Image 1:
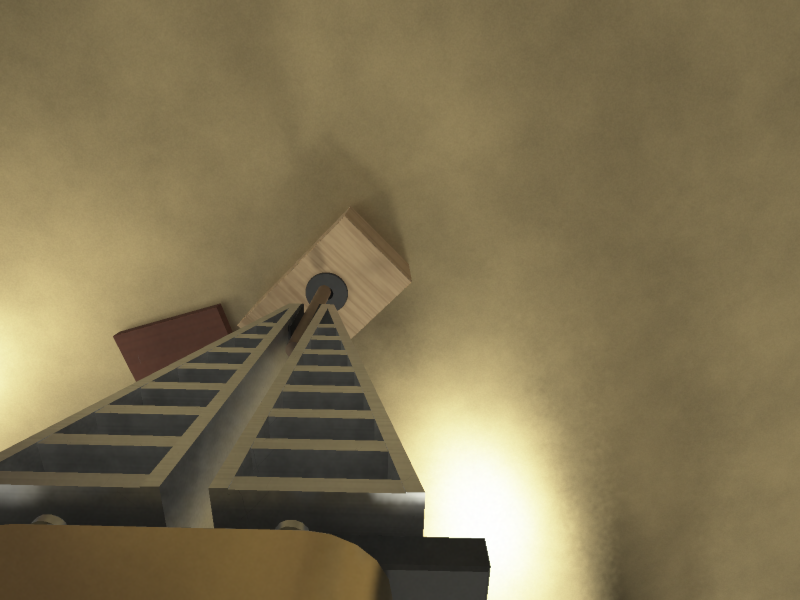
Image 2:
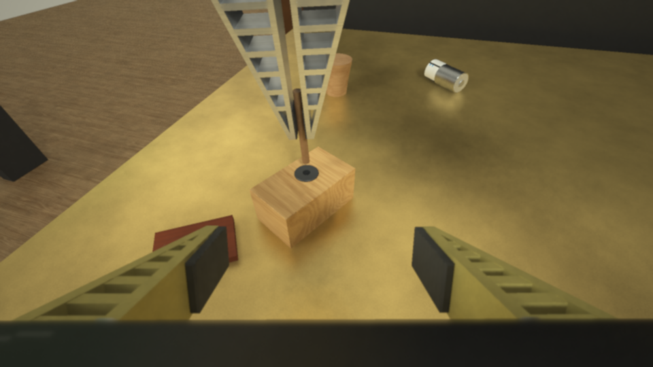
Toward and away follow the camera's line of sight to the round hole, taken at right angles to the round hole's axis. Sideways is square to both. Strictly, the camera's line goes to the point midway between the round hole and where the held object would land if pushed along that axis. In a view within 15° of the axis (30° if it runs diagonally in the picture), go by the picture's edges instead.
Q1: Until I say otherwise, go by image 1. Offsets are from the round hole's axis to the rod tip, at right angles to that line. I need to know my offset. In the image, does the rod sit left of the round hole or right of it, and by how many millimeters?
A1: Left of it, 1 mm
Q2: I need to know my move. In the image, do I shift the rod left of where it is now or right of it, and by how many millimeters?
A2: Right of it, 1 mm
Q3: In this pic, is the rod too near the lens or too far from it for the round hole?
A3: Too near
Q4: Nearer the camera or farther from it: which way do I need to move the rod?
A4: Farther from it.
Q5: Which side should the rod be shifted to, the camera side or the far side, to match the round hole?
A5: The far side, 3 mm.
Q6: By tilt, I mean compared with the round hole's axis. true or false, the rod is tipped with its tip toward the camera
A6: true
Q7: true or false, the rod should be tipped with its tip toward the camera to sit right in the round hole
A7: false
